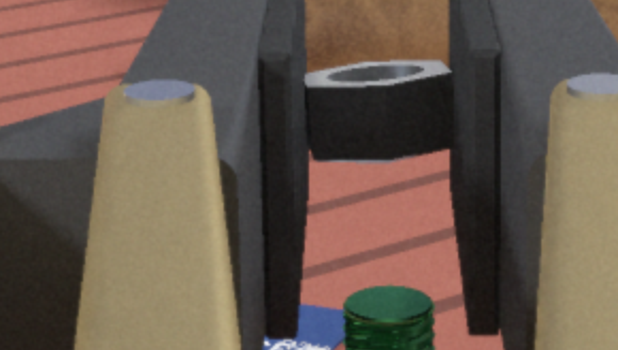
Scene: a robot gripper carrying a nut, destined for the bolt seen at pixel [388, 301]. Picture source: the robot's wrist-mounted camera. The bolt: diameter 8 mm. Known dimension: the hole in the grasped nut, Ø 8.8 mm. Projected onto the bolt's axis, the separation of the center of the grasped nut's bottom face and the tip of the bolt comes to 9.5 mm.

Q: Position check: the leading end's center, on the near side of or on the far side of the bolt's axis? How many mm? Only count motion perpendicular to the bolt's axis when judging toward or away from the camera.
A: 13 mm to the far side
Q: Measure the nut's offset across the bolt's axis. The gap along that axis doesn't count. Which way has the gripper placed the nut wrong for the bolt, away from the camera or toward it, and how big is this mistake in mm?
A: Away from the camera, 13 mm.
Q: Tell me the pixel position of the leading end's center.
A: (381, 147)
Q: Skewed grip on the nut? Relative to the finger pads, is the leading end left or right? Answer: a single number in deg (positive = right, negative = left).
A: 4
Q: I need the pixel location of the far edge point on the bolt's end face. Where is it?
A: (388, 284)
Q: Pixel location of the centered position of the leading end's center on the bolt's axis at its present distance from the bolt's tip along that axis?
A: (387, 195)
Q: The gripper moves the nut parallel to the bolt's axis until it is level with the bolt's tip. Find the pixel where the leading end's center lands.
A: (382, 247)
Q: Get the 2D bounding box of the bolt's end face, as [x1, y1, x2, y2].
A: [343, 284, 433, 320]
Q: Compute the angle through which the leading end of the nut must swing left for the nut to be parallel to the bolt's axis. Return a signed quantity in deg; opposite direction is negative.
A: 4
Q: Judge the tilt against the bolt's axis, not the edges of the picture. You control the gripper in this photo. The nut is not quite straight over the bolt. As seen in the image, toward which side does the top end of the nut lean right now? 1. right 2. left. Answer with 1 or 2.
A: 2
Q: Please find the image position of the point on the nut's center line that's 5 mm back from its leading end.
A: (376, 93)
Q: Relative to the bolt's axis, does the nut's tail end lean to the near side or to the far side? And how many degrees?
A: 7 degrees to the far side
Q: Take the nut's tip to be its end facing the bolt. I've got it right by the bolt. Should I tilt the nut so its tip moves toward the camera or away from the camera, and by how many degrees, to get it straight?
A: Tip away from the camera, 7°
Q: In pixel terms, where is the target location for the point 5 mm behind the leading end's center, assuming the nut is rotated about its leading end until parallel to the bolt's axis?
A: (381, 94)
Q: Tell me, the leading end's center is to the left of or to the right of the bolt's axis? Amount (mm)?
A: 0 mm
